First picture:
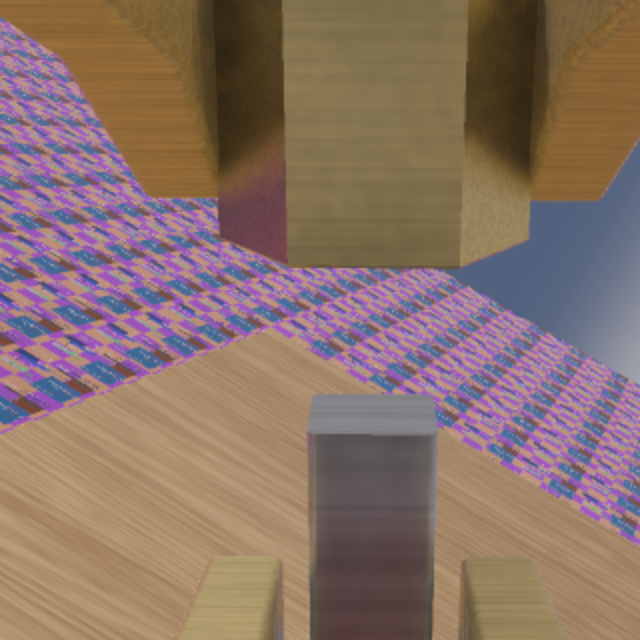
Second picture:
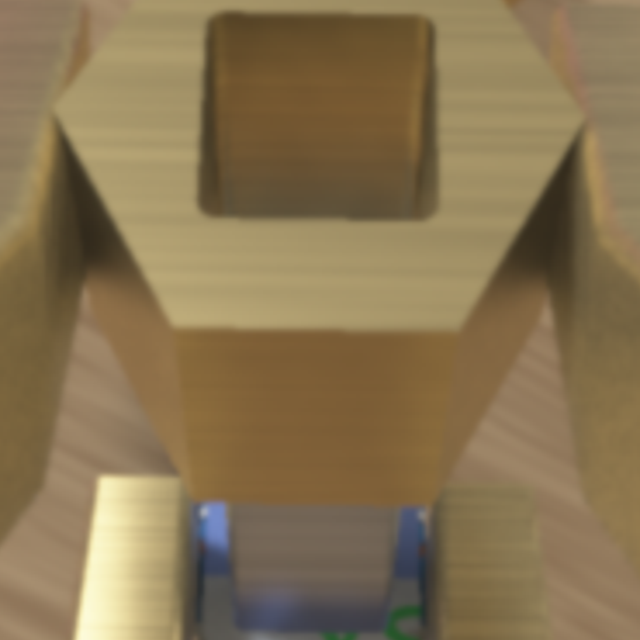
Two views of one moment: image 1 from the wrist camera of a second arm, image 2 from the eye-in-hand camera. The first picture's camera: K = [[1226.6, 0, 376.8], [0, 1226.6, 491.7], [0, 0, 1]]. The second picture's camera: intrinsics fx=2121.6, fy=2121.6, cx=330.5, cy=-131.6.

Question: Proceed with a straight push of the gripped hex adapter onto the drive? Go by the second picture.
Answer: Yes. It's lined up and straight, so push it straight on.
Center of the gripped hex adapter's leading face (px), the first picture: (373, 241)
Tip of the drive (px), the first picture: (372, 413)
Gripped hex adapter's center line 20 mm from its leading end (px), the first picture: (375, 16)
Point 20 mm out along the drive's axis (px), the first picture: (374, 212)
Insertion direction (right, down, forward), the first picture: [-0.01, 0.93, 0.38]
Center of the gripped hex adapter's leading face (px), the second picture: (316, 314)
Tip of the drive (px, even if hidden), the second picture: (314, 415)
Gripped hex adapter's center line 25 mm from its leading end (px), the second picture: (319, 126)
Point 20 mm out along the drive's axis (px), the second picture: (316, 296)
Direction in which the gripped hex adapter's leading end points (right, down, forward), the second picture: [-0.01, 0.59, 0.81]
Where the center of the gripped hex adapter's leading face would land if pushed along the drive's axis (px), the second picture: (314, 415)
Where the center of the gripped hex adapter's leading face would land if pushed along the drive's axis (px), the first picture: (372, 413)
